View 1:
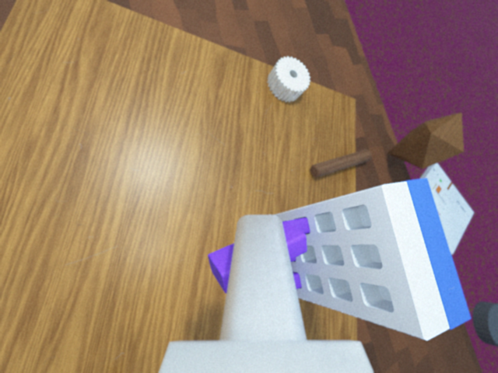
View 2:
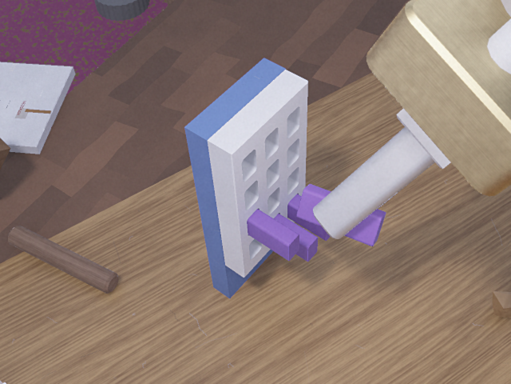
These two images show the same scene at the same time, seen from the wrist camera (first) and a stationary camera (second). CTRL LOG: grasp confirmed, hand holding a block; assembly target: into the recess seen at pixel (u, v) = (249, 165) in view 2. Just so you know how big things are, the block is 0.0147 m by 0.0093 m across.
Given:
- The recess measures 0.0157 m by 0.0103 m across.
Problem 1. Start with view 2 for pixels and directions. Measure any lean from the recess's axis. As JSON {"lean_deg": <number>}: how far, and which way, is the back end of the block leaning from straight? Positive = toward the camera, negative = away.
{"lean_deg": -7}

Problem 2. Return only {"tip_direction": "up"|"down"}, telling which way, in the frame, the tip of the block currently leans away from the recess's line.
{"tip_direction": "down"}

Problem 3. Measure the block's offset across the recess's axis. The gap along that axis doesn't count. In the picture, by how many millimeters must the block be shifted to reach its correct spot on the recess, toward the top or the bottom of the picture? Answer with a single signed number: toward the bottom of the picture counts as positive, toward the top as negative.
-1.2 mm

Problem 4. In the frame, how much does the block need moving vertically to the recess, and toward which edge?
1.2 mm, toward the top edge

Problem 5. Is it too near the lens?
No

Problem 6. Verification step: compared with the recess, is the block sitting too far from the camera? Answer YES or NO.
YES

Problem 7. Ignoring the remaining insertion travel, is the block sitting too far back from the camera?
Yes.
